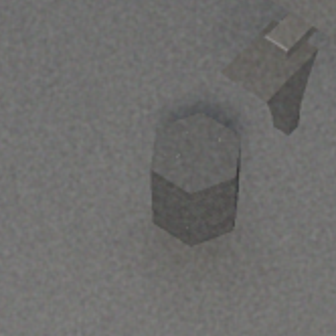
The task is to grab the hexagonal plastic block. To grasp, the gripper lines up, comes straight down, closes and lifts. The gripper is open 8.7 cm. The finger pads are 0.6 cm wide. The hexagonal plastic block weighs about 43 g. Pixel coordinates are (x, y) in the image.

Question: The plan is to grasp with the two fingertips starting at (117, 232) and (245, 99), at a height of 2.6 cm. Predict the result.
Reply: It's held firmly, and lifts cleanly.
